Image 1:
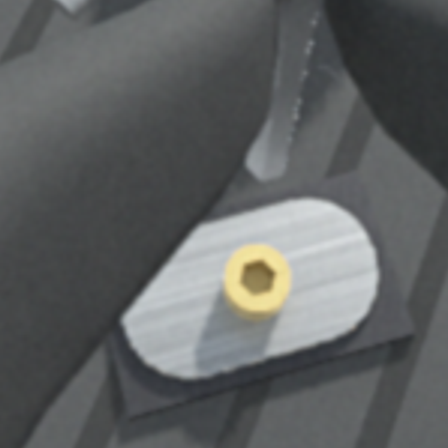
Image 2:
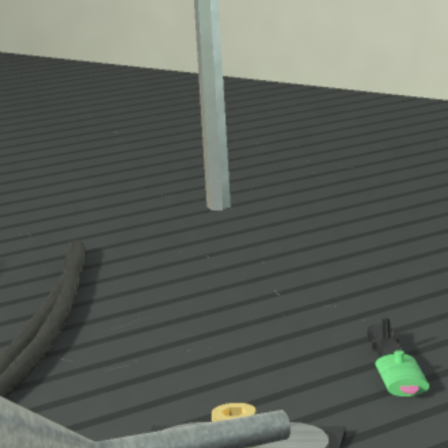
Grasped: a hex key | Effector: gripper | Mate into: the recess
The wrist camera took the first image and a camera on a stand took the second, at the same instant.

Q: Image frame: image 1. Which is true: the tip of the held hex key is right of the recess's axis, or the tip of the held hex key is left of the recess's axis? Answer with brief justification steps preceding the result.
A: Tip at [266, 161], recess at [257, 277]
Gap along the axis ≈ 55.7 mm
Pushed straight in, it lands at [247, 258]
Its miss has a component of 9.7 px left
Scale that way ≈ 5.78 px/mm
Offset = 9.7 / 5.78 = 1.7 mm
Final answer: left

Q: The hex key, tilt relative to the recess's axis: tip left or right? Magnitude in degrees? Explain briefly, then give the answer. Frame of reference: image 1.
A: Tip at [266, 161]
50 mm back along its center line: [291, 13]
If it were straight, that would be at [296, 11]
The difference has a component of 5.3 px left
At about 9.87 px/mm, that's 5.3 / 9.87 = 0.5 mm
Its tail end leans asin(0.5 / 50) = 1° that way, so its tip points right
Final answer: right, 1°

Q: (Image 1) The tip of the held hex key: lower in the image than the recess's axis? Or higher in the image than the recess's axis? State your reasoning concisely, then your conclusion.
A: Tip at [266, 161], recess at [257, 277]
Gap along the axis ≈ 55.7 mm
Pushed straight in, it lands at [247, 258]
Its miss has a component of 18.5 px up in the image
Scale that way ≈ 5.86 px/mm
Offset = 18.5 / 5.86 = 3.2 mm
Final answer: higher
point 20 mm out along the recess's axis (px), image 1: [264, 249]
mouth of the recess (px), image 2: [233, 411]
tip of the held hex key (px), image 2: [218, 208]
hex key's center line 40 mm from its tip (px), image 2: [208, 46]
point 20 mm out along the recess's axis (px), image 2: [228, 338]
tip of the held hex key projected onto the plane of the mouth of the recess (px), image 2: [234, 416]

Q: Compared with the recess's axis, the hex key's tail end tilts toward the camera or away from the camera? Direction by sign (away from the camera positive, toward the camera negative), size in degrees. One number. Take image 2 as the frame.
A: 0
